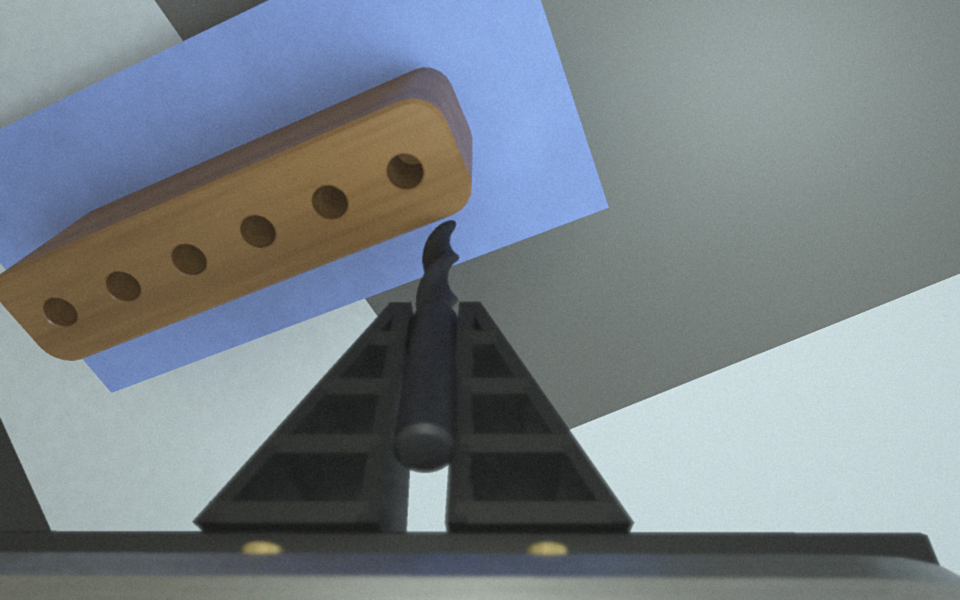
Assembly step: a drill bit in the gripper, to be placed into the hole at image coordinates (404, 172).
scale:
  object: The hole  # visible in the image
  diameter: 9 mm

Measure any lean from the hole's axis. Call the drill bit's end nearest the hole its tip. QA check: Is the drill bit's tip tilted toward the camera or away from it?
The tip is tilted 2° away from the camera.

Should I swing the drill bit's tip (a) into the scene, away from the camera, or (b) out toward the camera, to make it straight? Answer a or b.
b

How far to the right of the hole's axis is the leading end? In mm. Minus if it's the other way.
+12

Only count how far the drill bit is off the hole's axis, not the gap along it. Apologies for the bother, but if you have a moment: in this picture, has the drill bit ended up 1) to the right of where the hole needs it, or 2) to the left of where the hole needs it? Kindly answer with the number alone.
1

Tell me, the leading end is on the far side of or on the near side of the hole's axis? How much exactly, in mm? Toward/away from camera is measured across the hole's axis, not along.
13 mm to the far side

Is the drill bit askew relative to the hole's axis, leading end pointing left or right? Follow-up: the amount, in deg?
0 deg
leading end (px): [443, 232]
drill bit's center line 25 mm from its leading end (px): [439, 273]
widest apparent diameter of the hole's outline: 37 px
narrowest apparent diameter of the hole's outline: 35 px
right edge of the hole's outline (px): [423, 176]
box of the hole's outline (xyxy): [386, 154, 423, 190]
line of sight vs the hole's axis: 19 deg
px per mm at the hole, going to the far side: 4.0
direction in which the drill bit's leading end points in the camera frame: [-0.02, -0.45, 0.89]
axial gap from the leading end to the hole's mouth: 1 mm
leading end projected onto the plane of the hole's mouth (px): [443, 229]
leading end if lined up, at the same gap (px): [404, 174]
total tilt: 2 deg
